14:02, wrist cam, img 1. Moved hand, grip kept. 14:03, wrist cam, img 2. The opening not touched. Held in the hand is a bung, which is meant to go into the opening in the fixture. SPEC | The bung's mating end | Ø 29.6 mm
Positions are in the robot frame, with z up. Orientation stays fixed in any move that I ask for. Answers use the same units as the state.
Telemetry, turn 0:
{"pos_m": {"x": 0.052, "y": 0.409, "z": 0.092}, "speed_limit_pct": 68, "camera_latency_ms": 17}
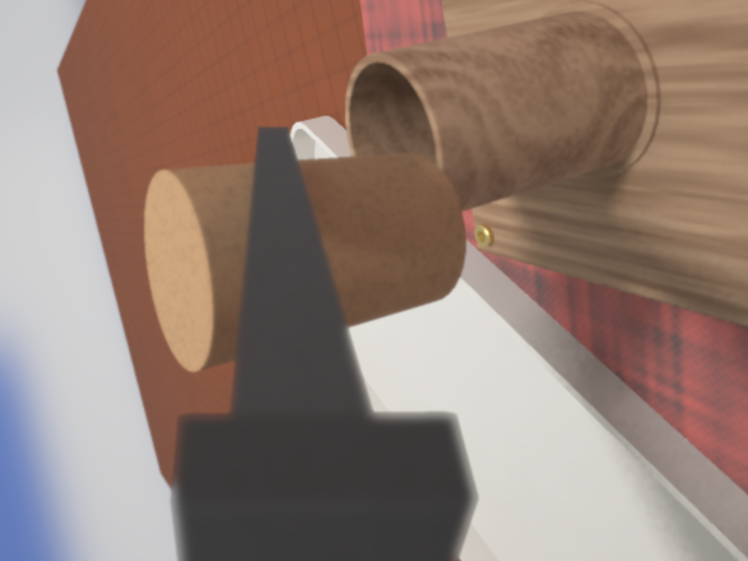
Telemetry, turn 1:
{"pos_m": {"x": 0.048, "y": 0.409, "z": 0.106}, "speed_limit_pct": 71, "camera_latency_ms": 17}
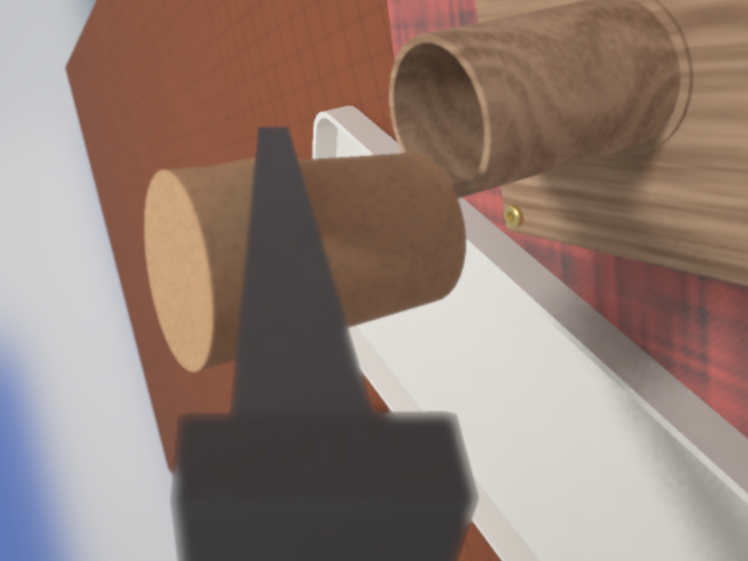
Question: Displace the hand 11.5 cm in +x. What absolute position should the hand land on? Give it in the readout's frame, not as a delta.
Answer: {"x": 0.163, "y": 0.409, "z": 0.106}
